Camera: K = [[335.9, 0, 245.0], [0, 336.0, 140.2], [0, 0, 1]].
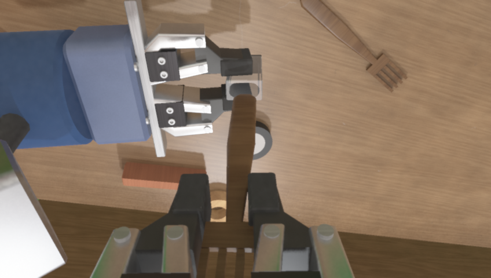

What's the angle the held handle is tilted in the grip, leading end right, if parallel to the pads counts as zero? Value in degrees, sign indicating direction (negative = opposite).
2
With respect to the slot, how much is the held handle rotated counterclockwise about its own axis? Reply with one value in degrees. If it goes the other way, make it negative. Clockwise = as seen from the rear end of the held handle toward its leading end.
0
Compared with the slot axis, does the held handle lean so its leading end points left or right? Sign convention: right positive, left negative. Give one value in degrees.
1
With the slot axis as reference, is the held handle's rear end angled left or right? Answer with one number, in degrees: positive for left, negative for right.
1
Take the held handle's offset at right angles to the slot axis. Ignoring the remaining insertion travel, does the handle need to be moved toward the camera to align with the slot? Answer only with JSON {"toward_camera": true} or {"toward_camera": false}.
{"toward_camera": false}
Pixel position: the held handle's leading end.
(245, 96)
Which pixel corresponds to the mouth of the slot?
(244, 90)
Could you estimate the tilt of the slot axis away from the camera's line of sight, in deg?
28
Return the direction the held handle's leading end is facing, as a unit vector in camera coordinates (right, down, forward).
[0.04, -0.58, 0.81]
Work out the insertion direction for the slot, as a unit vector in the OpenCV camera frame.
[0.03, -0.59, 0.81]
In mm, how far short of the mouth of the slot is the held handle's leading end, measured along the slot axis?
13.3 mm
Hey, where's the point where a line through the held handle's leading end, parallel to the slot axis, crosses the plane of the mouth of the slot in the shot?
(245, 85)
